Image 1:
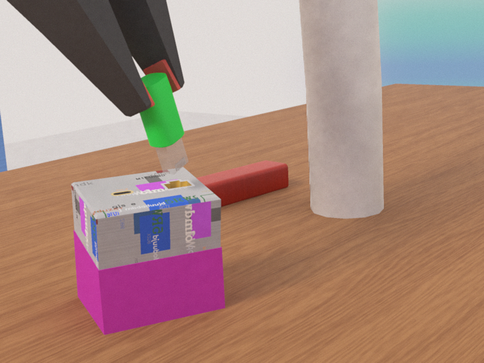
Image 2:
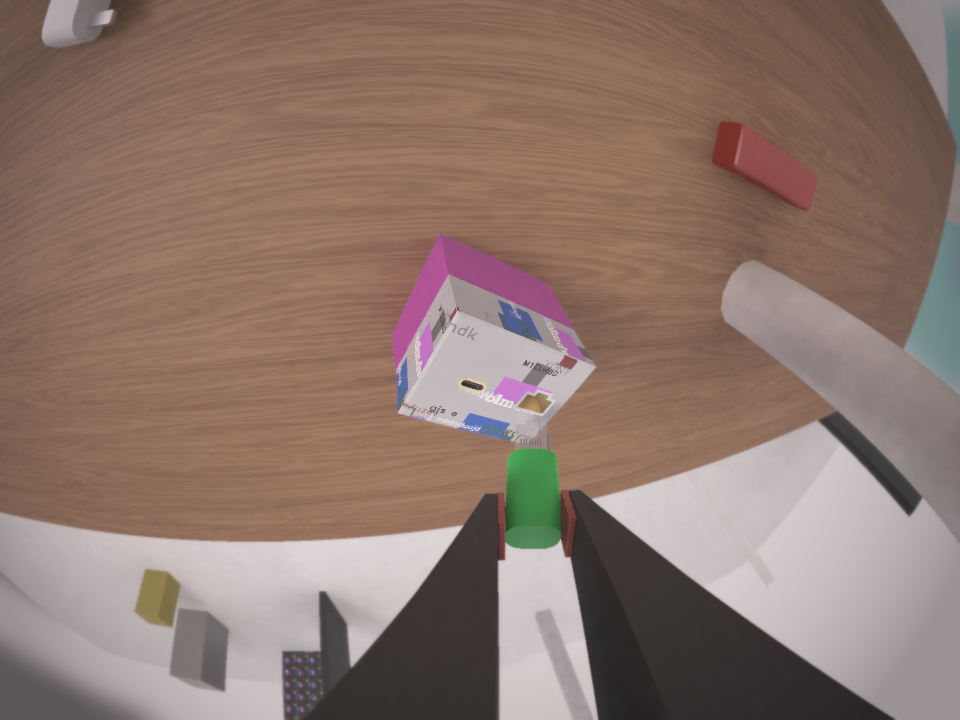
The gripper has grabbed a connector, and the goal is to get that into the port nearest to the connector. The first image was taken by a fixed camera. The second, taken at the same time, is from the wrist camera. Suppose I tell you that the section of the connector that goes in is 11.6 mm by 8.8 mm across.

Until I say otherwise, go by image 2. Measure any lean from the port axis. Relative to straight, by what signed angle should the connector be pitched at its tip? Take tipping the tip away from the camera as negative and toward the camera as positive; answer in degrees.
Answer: +11°
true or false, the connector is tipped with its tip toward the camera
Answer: false
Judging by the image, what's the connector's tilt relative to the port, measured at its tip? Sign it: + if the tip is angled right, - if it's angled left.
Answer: 12°
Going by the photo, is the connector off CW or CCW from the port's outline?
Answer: It's off 32° CCW.
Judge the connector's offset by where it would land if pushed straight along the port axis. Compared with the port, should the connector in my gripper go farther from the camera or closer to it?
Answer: It should go closer to the camera.
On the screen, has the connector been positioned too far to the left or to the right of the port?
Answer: It has been positioned too far to the left.
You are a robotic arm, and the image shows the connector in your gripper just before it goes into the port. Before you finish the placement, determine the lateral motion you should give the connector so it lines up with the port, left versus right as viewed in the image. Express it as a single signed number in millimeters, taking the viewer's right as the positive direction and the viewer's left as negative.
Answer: +5 mm
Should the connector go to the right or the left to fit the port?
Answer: It should go to the right.
